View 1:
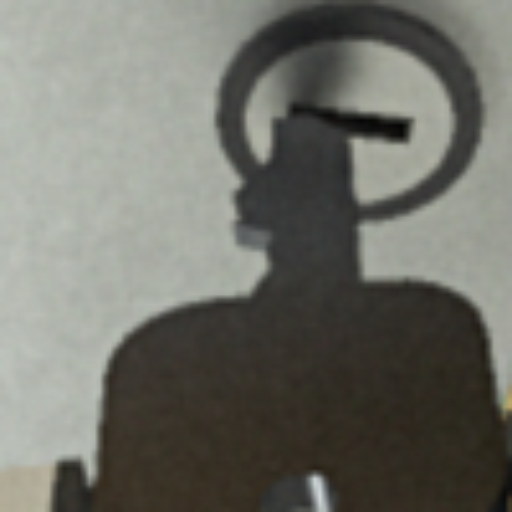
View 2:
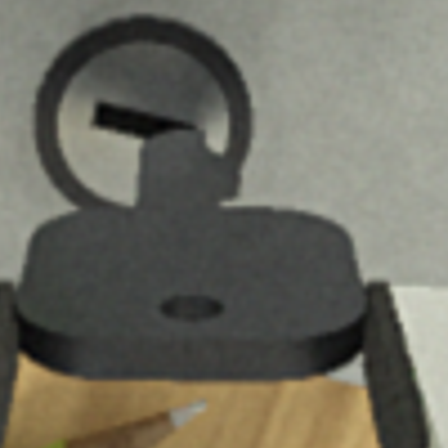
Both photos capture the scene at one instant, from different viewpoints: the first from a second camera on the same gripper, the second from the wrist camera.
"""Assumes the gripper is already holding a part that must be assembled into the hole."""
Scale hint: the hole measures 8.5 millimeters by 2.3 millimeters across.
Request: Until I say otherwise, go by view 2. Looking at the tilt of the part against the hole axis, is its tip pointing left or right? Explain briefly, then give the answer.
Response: Tip at (190, 140)
30 mm back along its center line: (191, 288)
If it were straight, that would be at (218, 274)
The difference has a component of 29.6 px left
At about 15.45 px/mm, that's 29.6 / 15.45 = 1.9 mm
Its rear end leans asin(1.9 / 30) = 4° that way, so its tip points right
Final answer: Right

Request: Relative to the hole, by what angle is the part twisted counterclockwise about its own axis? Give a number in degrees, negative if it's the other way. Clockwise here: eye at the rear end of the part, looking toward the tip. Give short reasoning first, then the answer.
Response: Across its tip, its midline runs from (175, 140) to (205, 140)
Matched to the hole, that would run from (176, 136) to (204, 144)
So it's rolled about 16° counterclockwise
Final answer: 16

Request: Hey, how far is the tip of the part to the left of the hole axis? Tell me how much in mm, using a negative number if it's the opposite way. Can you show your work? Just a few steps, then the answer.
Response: Tip at (190, 140), hole at (143, 125)
Gap along the axis ≈ 1.2 mm
Pushed straight in, it lands at (189, 136)
Its miss has a component of 43.8 px right
Scale that way ≈ 12.18 px/mm
Offset = 43.8 / 12.18 = 3.6 mm
Final answer: -3.6

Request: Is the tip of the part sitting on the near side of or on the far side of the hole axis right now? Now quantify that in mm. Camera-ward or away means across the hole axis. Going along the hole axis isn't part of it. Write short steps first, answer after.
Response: View 2: tip at (190, 140), hole at (143, 125)
View 1: tip at (291, 127), hole at (349, 123)
Let g be the gap along the axis, d the offset away from view 2's camera, and s the offset to the right in view 2
s ≈ 3.6 mm
In view 2 it looks 1.7 mm out along the axis: 0.28 g + 0.96 d - 0.05 s = 1.7
In view 1 it looks 0.3 mm out along the axis: 0.6 g - 0.76 d + 0.24 s = 0.3
Solving: g = 1.1 mm, d = 1.6 mm
Final answer: Far side, 1.6 mm

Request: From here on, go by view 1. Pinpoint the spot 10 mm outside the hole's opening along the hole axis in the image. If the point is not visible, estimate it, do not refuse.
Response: (347, 217)

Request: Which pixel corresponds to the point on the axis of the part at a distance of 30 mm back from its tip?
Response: (300, 438)

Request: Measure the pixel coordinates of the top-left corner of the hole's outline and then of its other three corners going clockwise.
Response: (289, 102), (414, 117), (408, 144), (284, 129)

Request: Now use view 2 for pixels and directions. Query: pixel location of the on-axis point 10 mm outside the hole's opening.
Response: (147, 162)

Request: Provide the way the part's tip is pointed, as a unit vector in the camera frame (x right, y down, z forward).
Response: [0.03, -0.43, 0.90]

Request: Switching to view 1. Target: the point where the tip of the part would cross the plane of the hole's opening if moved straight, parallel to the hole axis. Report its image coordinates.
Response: (291, 117)

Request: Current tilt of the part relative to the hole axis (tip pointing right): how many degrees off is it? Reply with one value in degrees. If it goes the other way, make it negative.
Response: -3

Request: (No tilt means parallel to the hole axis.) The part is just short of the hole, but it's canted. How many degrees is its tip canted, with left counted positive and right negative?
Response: +3°
